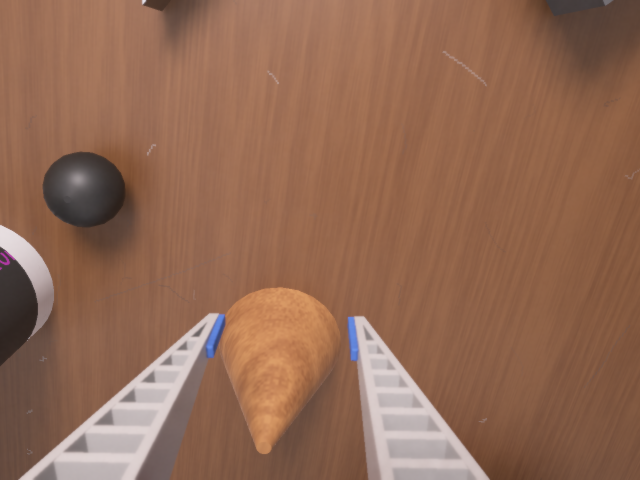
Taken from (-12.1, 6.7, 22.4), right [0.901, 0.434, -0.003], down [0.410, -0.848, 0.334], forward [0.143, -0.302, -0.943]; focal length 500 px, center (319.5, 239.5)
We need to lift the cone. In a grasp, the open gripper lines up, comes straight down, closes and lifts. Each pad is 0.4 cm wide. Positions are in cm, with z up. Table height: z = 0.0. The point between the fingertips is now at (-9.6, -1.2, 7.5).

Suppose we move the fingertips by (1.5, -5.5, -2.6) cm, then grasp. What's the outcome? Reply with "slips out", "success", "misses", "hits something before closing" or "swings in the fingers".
success

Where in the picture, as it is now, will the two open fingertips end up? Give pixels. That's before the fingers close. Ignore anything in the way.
(221, 407) and (318, 409)

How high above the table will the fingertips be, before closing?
4.9 cm
